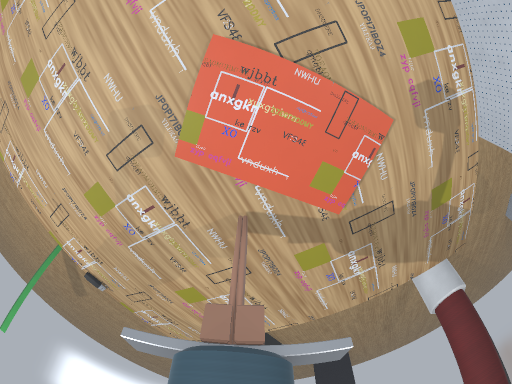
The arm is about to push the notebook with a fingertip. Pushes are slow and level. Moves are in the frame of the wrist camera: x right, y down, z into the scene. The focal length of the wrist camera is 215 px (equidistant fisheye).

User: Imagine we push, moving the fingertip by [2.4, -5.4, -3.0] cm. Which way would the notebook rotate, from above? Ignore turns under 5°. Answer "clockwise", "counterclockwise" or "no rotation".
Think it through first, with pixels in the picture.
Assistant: The push goes from [243, 226] to [276, 152].
In the picture, it goes mostly up.
The center of mass is at [287, 130].
The push's line passes through the center of mass.
Pushing up, through the center of mass, slides it with almost no turn.
Answer: no rotation

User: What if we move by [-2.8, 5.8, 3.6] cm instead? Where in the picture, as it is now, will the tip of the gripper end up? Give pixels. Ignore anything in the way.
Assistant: [218, 274]
